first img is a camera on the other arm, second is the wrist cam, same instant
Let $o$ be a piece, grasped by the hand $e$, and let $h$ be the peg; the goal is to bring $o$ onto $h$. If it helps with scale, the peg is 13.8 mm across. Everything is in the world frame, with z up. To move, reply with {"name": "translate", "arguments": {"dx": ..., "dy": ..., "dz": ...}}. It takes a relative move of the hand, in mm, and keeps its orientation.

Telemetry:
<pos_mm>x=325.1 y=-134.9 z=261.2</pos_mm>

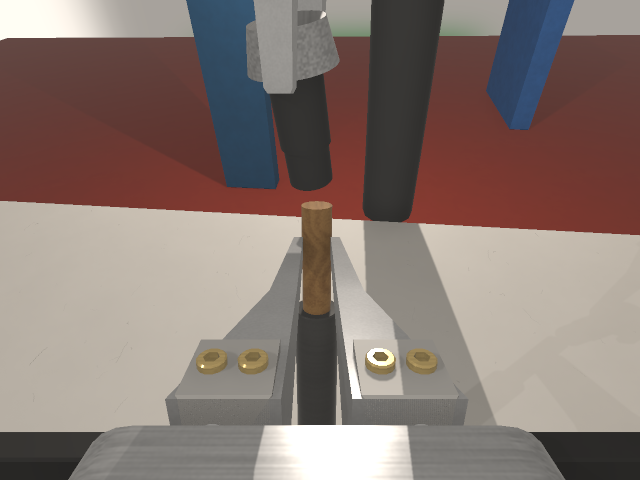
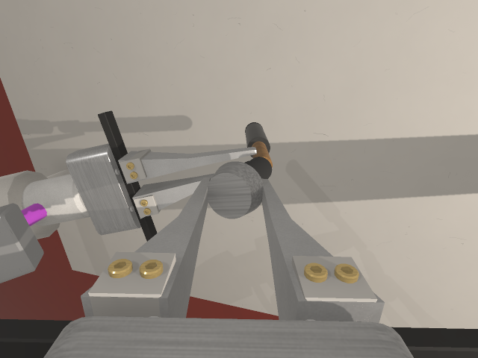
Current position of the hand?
x=325.1 y=-134.9 z=261.2
